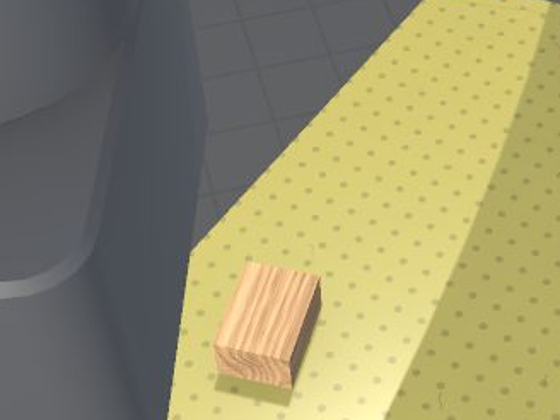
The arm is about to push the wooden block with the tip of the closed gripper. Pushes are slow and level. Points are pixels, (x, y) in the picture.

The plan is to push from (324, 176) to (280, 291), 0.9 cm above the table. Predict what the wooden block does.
It slides along with almost no turn.
